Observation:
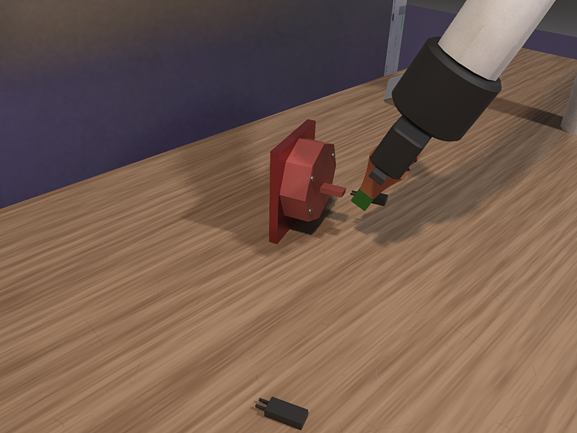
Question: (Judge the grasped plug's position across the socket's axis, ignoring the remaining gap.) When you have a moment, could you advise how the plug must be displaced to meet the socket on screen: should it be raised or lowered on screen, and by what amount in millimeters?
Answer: Lowered, 1.7 mm

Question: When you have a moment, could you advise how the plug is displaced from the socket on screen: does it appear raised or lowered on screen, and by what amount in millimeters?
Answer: Raised, 1.7 mm

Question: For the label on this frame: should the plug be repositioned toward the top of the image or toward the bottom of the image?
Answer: Bottom
